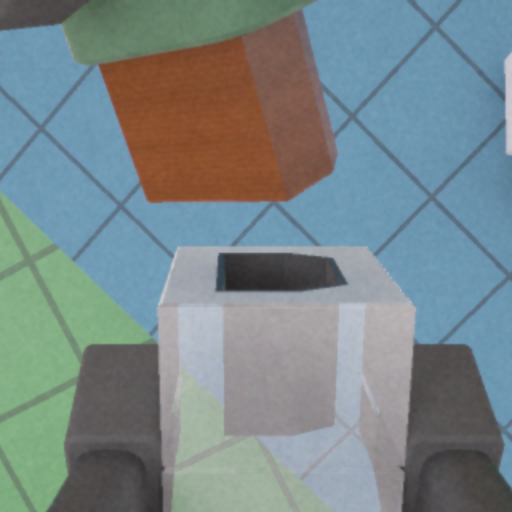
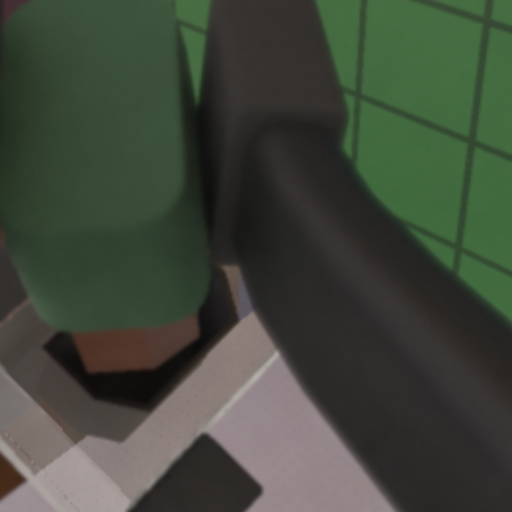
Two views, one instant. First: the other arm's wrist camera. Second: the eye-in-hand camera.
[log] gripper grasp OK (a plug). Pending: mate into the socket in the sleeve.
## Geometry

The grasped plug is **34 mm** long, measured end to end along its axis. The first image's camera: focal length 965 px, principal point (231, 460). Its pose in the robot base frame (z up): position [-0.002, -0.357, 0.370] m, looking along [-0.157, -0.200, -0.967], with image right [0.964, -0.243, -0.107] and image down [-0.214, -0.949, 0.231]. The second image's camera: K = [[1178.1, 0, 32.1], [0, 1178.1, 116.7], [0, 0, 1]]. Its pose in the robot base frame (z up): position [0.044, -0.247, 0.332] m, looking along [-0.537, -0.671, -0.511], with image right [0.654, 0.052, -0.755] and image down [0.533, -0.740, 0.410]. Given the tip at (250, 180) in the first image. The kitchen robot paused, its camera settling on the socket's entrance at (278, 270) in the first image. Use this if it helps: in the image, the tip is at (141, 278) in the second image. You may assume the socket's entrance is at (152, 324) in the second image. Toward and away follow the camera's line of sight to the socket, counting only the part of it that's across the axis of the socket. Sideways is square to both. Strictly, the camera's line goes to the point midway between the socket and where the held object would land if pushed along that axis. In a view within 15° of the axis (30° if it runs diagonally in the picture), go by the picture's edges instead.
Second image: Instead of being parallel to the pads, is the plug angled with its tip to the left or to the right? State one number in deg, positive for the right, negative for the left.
13
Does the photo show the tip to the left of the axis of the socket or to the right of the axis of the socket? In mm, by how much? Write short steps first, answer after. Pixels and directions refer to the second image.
Tip at (141, 278), socket at (152, 324)
Gap along the axis ≈ 10.0 mm
Pushed straight in, it lands at (125, 311)
Its miss has a component of 29.7 px to the left
Scale that way ≈ 8.45 px/mm
Offset = 29.7 / 8.45 = 3.5 mm
=> left, 3.5 mm
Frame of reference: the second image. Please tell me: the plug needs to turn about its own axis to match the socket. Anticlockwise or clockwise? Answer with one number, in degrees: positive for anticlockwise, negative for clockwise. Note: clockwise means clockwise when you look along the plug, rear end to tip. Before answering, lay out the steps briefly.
Across its tip, its midline runs from (88, 283) to (194, 274)
Matched to the socket, that would run from (103, 249) to (181, 309)
So it's rolled about 44° anticlockwise
=> -44
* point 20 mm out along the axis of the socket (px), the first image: (282, 80)
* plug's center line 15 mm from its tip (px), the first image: (207, 36)
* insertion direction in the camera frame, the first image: [0.00, 0.93, 0.37]
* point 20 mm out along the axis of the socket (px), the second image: (190, 255)
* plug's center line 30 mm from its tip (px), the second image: (94, 124)
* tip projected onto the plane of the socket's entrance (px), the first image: (249, 272)
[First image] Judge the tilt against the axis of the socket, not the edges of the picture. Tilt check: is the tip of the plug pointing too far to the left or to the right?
right
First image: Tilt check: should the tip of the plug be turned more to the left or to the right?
left
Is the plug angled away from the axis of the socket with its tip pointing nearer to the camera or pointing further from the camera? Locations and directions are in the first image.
further
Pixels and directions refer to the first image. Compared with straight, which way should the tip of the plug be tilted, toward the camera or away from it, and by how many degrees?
Toward the camera, 10°
